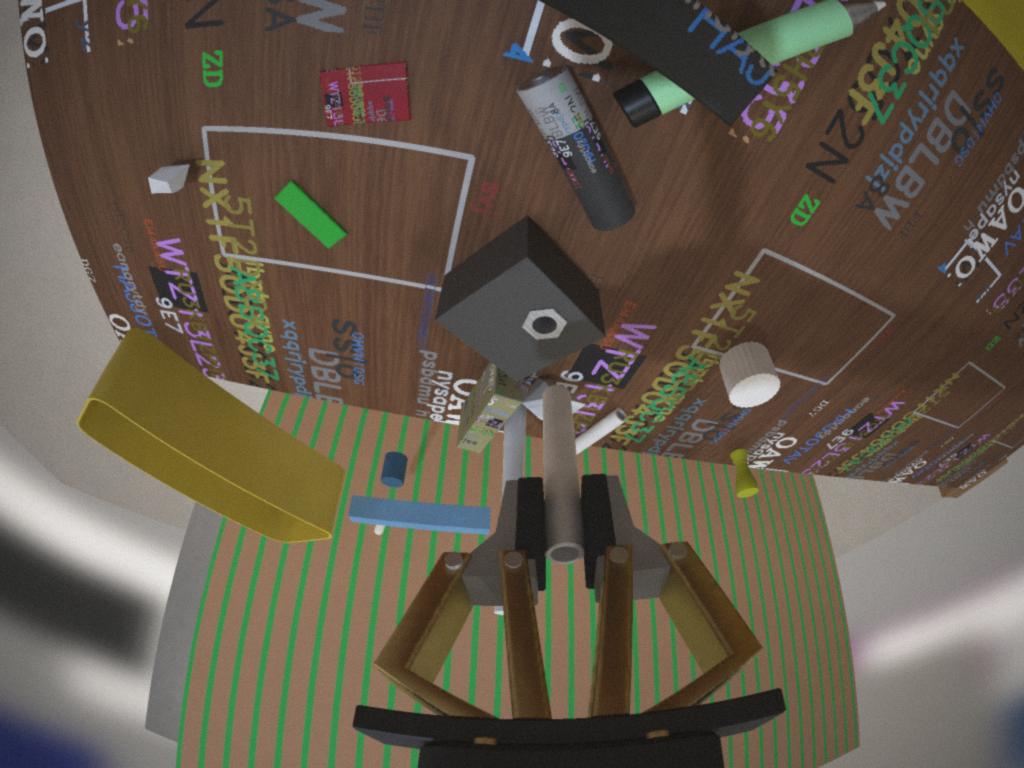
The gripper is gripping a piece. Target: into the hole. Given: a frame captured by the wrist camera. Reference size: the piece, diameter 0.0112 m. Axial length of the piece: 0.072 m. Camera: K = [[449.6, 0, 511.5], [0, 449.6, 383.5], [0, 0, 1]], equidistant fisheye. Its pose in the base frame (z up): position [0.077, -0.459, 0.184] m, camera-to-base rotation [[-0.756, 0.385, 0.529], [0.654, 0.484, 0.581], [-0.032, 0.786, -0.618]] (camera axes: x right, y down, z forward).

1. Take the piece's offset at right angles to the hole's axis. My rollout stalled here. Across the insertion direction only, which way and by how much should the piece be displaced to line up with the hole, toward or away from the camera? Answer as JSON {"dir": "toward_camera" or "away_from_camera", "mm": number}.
{"dir": "away_from_camera", "mm": 3.1}

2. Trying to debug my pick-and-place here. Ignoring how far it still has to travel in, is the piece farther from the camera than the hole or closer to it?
Closer

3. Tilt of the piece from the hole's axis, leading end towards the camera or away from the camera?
Away

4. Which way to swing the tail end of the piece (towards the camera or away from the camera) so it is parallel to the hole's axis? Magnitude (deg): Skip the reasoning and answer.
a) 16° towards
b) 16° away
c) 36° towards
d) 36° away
b

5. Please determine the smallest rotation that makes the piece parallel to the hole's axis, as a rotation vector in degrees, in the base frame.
[-12, 10, 0]

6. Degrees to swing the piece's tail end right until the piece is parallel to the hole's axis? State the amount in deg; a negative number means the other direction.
-1

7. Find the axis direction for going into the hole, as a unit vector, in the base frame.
[0.00, 0.00, -1.00]

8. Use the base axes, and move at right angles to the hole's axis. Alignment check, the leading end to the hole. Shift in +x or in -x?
+x

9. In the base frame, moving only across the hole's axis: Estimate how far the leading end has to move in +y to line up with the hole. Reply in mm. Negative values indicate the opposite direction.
0.1
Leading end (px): (556, 396)
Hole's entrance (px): (544, 325)
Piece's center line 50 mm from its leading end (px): (562, 495)
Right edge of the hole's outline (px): (557, 324)
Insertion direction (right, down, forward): [0.03, -0.79, 0.62]
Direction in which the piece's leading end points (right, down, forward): [0.04, -0.59, 0.81]
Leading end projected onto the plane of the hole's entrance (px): (553, 320)
